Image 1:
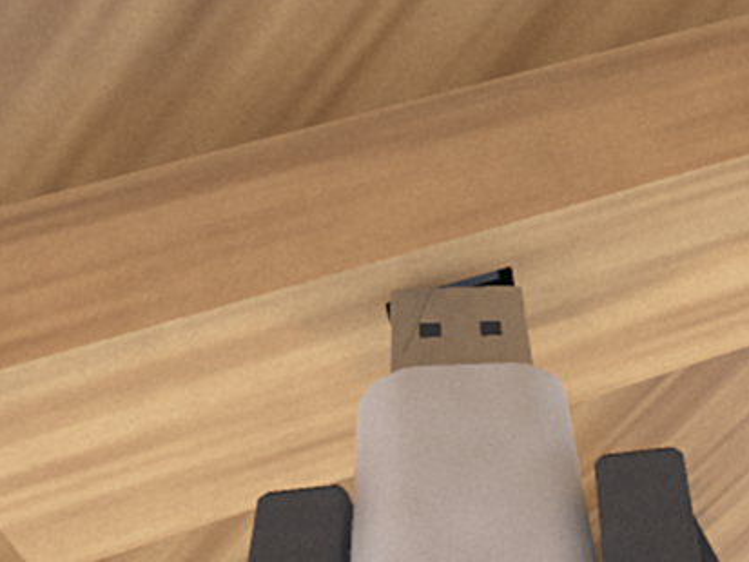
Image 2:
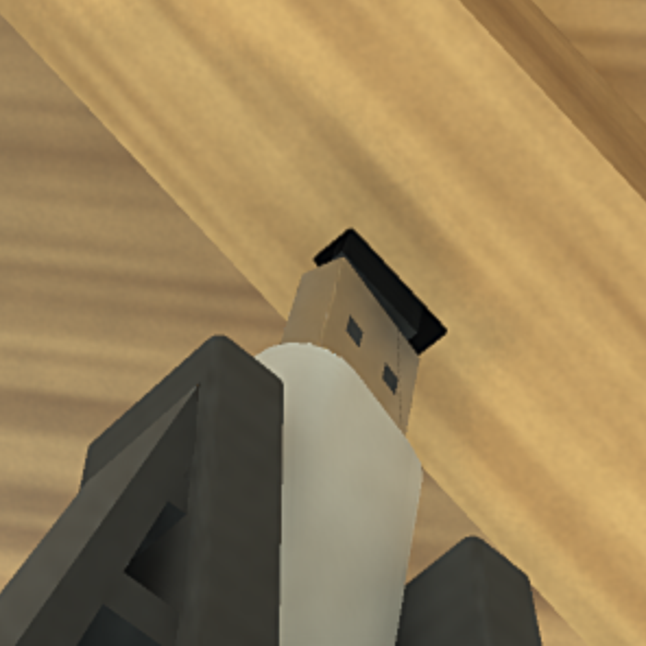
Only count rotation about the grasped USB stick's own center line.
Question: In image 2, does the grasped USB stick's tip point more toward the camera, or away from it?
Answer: away
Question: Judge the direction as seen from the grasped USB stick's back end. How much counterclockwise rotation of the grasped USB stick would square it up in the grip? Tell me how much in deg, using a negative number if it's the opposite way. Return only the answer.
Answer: 11.1
